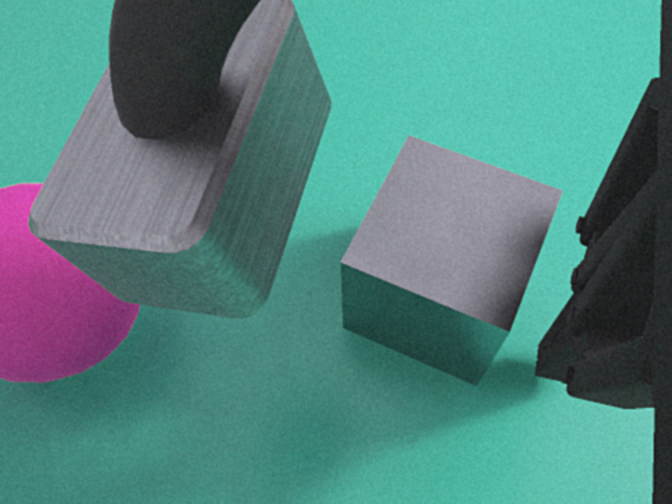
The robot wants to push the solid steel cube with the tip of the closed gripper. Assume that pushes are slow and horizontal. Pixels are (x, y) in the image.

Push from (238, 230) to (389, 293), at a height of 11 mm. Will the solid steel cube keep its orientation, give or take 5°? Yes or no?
No
